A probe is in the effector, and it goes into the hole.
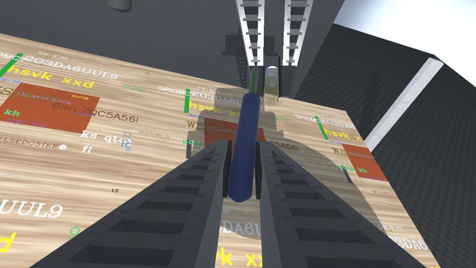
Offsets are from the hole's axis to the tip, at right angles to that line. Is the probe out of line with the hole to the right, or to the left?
left
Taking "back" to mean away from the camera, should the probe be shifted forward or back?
back
